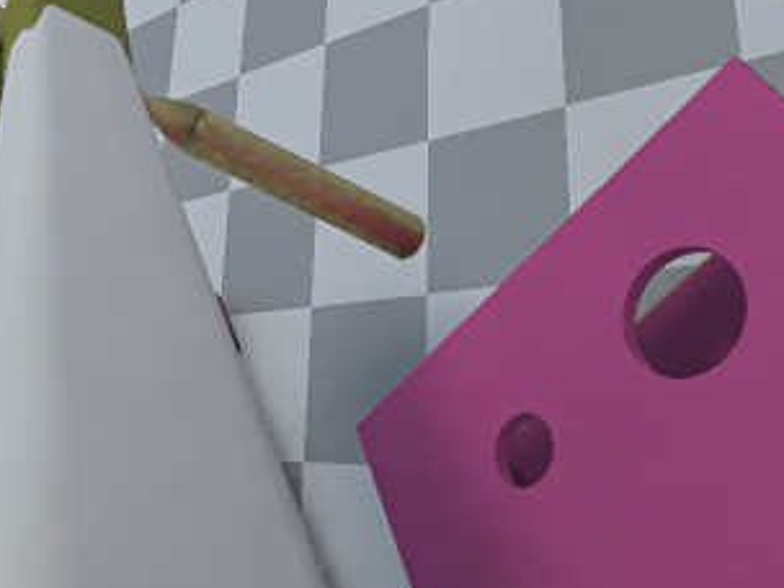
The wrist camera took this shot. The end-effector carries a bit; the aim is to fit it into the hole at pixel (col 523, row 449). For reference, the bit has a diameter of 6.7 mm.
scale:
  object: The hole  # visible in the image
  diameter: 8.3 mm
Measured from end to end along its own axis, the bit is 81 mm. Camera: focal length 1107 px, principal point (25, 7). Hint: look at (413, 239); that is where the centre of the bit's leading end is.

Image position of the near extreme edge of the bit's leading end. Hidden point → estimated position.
(423, 243)
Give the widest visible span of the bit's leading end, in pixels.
38 px
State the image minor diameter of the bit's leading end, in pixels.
21 px
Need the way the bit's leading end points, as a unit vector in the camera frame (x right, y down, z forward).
[0.88, 0.45, 0.16]
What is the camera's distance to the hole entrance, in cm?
14.6 cm
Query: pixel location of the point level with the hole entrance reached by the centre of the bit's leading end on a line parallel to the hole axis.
(423, 244)
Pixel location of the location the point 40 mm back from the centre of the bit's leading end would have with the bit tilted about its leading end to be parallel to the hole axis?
(174, 125)
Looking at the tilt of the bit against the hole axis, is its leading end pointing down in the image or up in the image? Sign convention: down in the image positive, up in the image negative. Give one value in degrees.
1
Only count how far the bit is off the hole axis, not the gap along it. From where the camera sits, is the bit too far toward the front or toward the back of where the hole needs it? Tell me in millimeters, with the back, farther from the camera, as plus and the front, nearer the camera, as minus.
+29.1 mm
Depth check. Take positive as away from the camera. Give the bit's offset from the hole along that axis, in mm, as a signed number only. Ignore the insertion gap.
+29.1
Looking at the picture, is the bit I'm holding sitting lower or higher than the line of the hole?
higher
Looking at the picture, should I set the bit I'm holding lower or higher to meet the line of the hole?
lower
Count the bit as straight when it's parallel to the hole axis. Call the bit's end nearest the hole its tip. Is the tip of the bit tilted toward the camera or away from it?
toward
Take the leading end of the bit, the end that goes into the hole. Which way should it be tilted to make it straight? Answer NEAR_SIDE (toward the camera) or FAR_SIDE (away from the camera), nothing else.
FAR_SIDE
